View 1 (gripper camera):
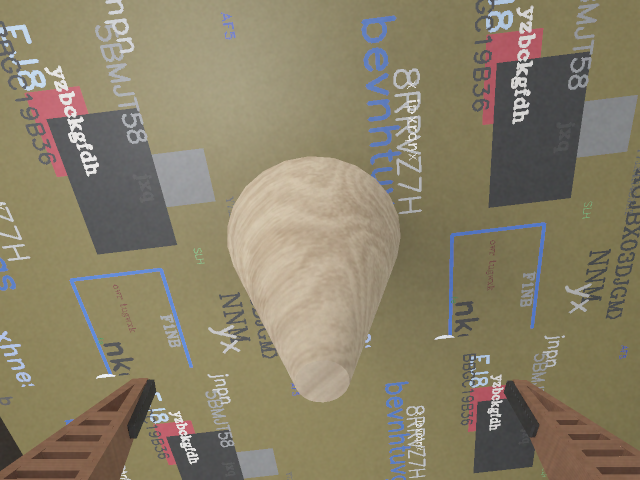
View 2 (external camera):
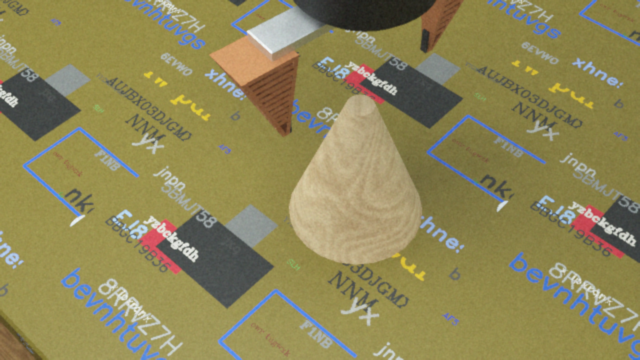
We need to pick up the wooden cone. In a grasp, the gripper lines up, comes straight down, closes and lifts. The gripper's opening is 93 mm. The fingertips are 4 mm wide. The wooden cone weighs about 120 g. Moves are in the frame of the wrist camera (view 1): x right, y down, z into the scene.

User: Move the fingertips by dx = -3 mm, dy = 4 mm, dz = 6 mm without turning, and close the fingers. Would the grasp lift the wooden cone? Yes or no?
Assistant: No

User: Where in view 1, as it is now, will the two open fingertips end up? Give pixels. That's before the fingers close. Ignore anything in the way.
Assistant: (152, 391) and (484, 392)

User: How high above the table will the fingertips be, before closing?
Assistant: 96 mm

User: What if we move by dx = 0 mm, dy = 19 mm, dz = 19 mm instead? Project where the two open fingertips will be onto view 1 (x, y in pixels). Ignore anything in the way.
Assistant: (180, 423) and (478, 423)
